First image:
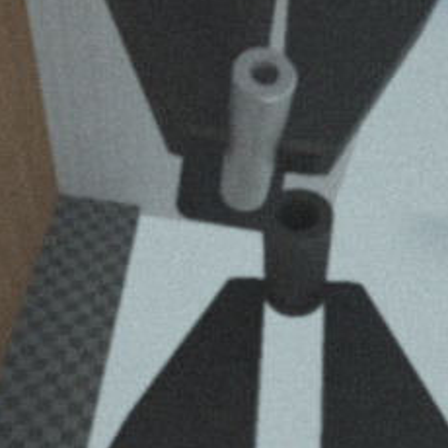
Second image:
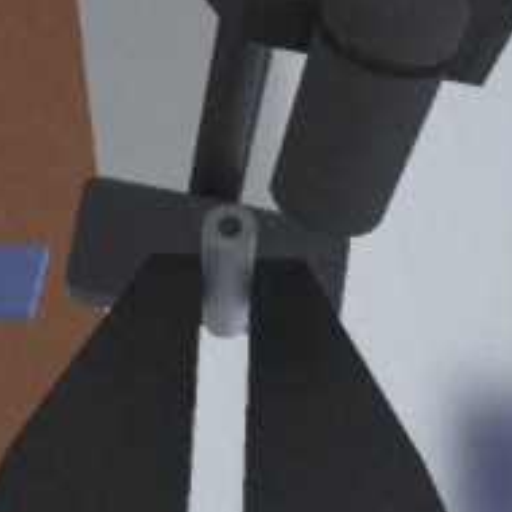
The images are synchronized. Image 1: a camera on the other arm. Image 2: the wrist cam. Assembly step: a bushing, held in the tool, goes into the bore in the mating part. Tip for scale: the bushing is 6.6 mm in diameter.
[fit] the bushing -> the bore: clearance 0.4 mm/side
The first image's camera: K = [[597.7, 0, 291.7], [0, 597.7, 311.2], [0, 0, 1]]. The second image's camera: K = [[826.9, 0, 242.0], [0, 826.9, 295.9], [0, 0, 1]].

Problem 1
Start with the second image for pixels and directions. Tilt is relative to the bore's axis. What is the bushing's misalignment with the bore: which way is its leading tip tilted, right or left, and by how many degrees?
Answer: Left, 5 degrees
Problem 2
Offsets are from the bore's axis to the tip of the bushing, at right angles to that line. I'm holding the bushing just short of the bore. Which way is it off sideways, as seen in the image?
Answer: Left.
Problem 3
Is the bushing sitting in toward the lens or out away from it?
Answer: out
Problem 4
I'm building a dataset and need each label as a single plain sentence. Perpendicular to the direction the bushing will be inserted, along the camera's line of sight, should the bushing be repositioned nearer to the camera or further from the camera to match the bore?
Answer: It should be repositioned nearer to the camera.
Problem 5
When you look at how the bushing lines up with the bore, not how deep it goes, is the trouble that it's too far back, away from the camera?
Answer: Yes
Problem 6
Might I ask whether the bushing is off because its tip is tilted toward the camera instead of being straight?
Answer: Yes
